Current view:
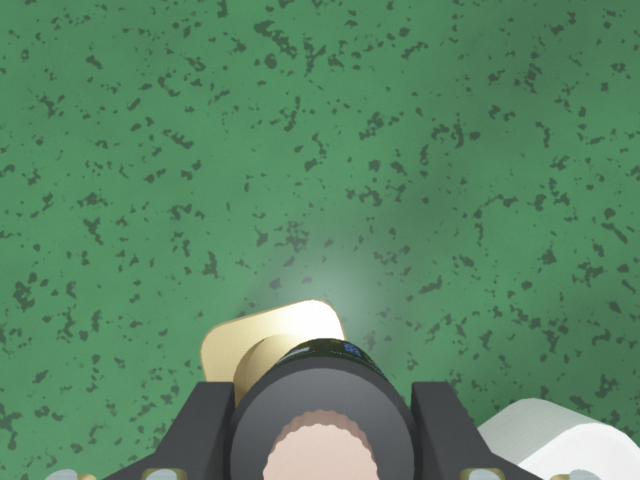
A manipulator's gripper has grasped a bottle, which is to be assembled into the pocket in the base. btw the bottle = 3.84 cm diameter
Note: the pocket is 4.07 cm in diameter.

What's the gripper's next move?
Shift the bottle 14.3 mm left and 0.9 mm down in the image. Then push it straight in.

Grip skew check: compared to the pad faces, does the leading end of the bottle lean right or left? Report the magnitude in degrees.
1° right
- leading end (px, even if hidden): x=326, y=396
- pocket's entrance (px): x=286, y=389
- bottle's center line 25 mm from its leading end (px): x=325, y=411
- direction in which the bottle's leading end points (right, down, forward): [0.02, 0.12, 0.99]

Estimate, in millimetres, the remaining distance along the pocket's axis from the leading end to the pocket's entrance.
Hard to tell from nearly end-on: probably 14 to 34 mm. A look from the side would help.
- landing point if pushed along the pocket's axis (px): x=325, y=386
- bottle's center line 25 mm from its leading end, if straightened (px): x=326, y=411
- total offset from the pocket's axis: 14.4 mm
